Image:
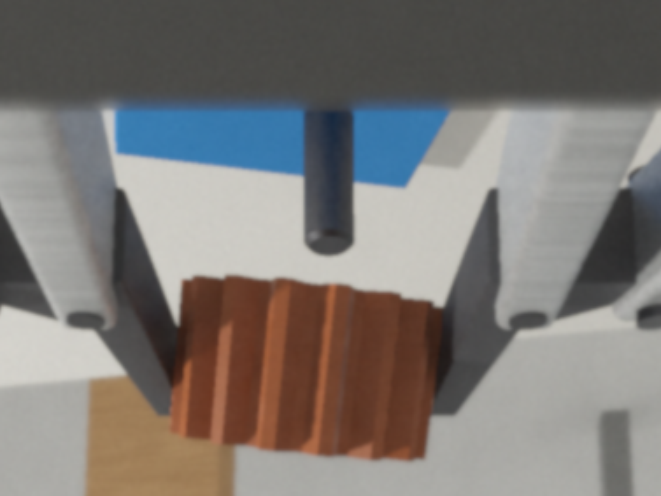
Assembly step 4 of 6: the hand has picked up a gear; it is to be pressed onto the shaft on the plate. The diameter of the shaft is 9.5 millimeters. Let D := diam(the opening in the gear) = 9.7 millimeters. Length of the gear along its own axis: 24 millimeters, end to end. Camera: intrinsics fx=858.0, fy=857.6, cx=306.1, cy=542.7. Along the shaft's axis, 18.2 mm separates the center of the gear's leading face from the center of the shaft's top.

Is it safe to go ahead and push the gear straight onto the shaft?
No. Tilt the gear's tail end 6 degrees right and 19 degrees towards the camera, pivoting on its leading end. Move the gear 3 mm right and 19 mm away from the camera. Then push it straight on.
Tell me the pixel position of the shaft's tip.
[329, 246]
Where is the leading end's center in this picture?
[313, 296]
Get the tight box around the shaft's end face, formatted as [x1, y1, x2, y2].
[308, 236, 349, 256]
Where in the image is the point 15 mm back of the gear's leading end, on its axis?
[303, 391]
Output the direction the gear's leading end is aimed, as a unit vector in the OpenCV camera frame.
[0.11, -0.98, -0.18]
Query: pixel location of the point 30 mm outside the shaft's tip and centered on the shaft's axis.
[329, 404]
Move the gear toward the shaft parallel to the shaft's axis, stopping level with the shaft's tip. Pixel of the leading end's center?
[313, 189]
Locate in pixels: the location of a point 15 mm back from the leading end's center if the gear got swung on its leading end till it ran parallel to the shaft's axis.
[313, 386]
